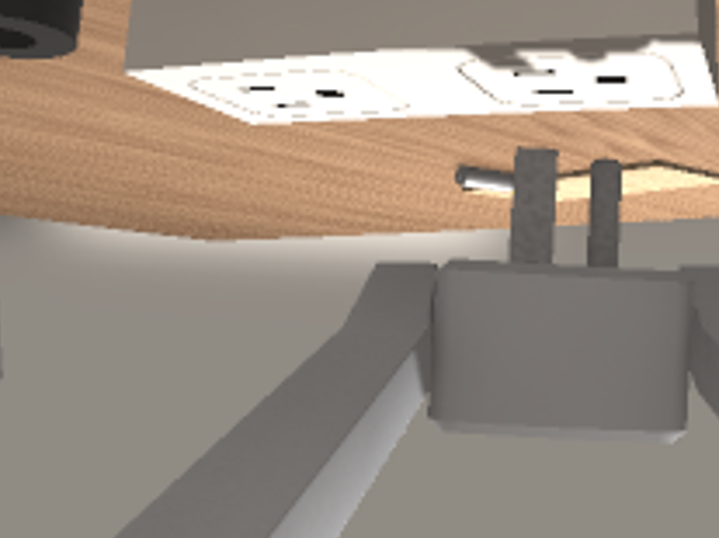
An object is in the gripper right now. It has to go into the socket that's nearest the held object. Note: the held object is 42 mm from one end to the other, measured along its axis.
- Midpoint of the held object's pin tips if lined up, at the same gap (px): (573, 163)
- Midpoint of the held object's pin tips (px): (568, 158)

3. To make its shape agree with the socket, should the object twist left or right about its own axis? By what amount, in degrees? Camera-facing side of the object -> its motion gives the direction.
Left, 16°
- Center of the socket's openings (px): (574, 81)
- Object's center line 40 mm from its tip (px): (554, 422)

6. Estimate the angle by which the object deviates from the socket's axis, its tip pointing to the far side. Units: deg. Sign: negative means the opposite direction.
1
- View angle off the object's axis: 79°

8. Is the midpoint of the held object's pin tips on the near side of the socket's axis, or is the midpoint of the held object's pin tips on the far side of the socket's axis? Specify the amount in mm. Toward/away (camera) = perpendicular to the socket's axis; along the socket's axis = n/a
Hard to tell from this view: probably between 12 mm to the near side and 2 mm to the near side. A closer look or another angle would help.
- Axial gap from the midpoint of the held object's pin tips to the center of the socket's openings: 13 mm
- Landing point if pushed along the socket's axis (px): (569, 75)
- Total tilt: 2°
